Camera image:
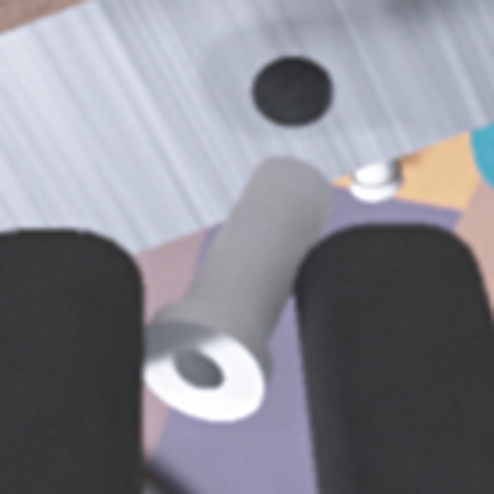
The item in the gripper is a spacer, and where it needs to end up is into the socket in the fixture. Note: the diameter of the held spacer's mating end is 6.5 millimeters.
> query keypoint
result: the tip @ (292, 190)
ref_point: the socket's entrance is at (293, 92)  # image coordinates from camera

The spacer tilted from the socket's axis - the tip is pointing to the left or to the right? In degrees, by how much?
Right, 19°
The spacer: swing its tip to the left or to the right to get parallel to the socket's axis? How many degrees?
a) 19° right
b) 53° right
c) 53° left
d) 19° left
d
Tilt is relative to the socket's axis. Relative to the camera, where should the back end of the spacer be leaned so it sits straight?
Toward the camera
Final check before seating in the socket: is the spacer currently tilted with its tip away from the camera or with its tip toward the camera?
It is tilted with its tip 7° toward the camera.
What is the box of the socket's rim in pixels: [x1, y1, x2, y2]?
[251, 55, 334, 127]
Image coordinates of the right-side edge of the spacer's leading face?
(334, 199)
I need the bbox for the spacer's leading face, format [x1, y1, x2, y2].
[251, 155, 334, 224]
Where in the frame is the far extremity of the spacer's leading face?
(294, 223)
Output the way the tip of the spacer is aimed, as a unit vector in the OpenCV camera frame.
[0.28, -0.57, 0.77]
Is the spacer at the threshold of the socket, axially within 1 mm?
No
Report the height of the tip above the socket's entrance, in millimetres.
14 mm
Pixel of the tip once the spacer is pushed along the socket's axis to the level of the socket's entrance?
(292, 93)
